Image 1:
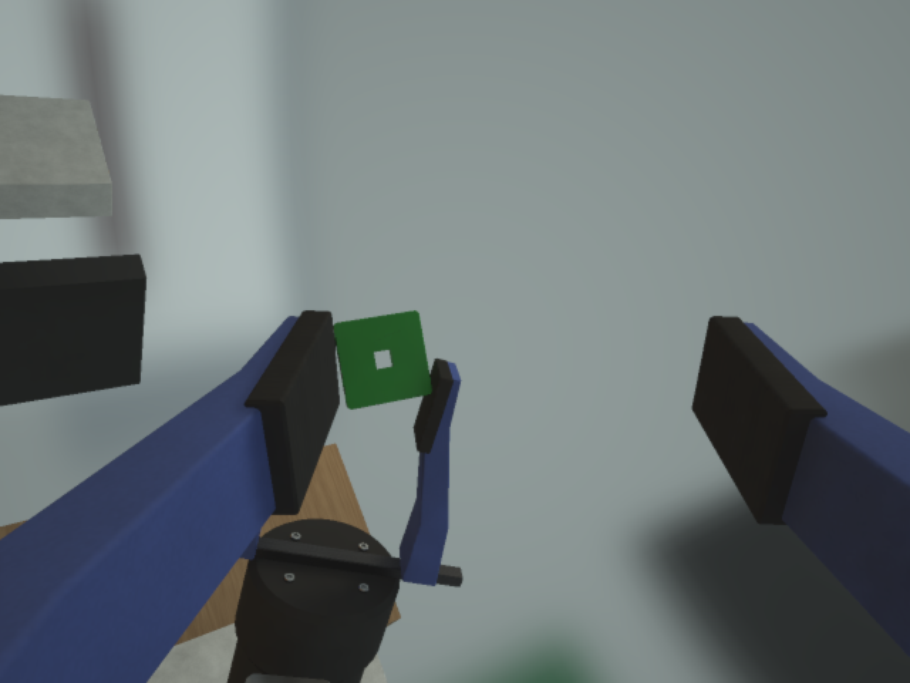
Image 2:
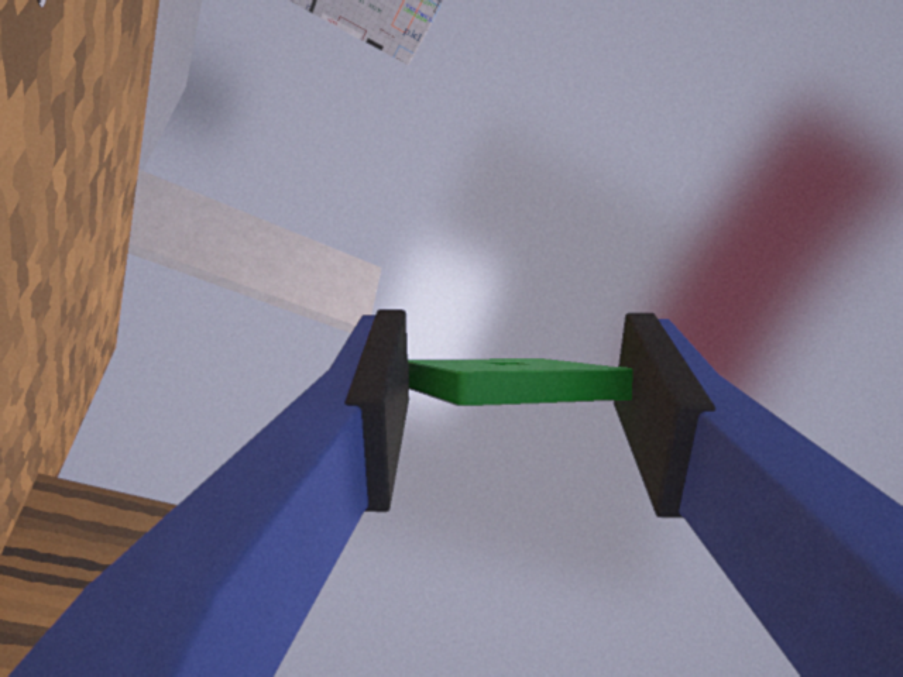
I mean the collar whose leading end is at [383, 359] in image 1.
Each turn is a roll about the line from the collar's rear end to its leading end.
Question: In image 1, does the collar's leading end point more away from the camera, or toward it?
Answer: toward

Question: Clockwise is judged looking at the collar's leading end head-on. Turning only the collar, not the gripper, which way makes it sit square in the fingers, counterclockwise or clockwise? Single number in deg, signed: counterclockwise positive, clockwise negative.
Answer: -22.8

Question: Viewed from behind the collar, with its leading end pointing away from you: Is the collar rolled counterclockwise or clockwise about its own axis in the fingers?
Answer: clockwise

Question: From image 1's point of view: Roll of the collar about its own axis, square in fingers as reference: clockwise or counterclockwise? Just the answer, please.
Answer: counterclockwise
